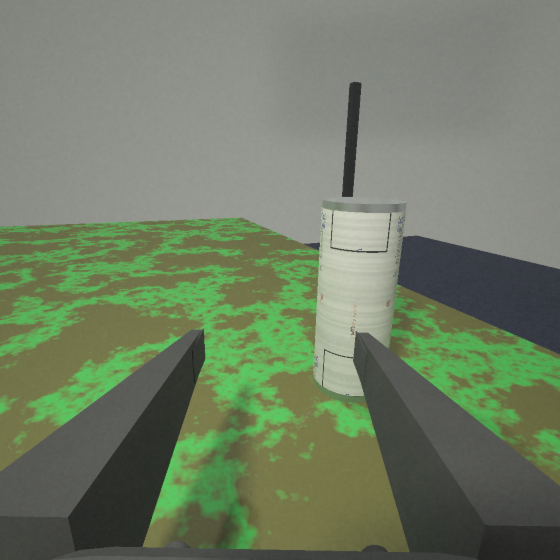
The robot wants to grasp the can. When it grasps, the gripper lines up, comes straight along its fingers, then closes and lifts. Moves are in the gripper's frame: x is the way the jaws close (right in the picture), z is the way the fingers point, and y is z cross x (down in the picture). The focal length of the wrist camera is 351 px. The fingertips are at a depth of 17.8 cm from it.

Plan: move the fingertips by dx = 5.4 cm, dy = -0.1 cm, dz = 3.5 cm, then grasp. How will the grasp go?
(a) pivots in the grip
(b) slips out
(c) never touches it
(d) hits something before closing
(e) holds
c

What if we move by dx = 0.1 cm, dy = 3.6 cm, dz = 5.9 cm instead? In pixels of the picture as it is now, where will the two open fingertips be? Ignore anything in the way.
(226, 350) and (335, 352)

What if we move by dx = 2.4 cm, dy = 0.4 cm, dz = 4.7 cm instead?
(257, 315) and (376, 317)

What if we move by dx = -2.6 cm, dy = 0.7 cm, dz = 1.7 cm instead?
(164, 340) and (300, 342)

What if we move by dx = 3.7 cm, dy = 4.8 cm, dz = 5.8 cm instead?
(277, 366) and (385, 368)
